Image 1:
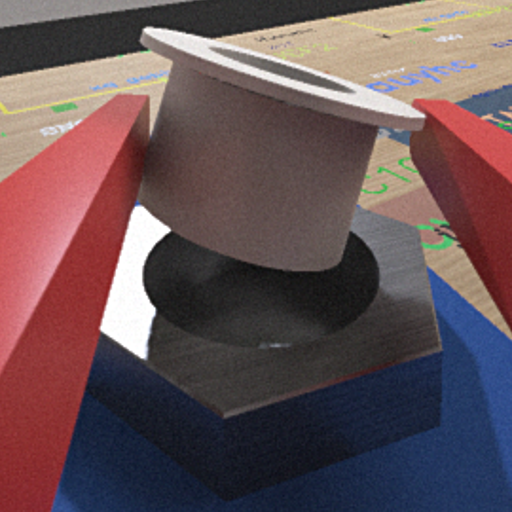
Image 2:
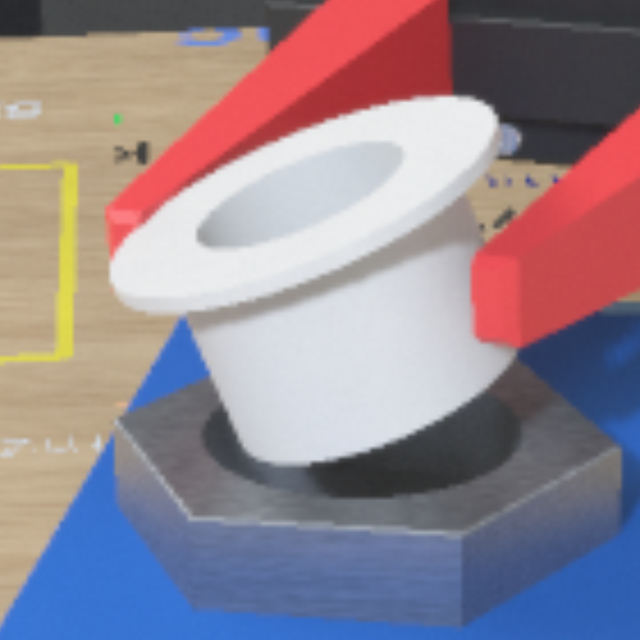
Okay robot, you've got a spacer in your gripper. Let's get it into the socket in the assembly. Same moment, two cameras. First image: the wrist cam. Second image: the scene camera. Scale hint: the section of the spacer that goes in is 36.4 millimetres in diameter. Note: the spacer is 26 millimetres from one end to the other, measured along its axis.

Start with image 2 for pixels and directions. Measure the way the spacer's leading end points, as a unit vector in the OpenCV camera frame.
[0.40, 0.83, 0.39]

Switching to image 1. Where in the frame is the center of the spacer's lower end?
[237, 217]

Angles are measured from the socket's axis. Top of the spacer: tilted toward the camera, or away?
Away

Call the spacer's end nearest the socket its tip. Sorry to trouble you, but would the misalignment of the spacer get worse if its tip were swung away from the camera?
No

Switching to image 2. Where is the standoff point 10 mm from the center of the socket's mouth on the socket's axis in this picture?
[361, 356]

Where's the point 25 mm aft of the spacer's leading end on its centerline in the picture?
[303, 203]

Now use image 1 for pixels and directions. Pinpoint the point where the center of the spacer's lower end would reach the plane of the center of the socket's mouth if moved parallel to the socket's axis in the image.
[239, 257]

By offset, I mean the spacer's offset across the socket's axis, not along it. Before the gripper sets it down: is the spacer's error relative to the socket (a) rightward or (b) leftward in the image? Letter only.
b

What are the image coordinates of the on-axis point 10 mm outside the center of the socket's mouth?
[258, 208]

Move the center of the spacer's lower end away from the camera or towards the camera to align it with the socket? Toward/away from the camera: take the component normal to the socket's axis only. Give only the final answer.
Towards

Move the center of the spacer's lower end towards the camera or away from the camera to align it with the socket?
Towards

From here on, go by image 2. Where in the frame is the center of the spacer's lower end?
[379, 384]

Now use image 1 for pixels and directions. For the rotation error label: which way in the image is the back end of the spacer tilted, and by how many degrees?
Right, 18°

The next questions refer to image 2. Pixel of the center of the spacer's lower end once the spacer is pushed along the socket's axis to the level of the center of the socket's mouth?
[379, 441]

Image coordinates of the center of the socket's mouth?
[362, 431]

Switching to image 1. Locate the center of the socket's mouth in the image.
[259, 263]
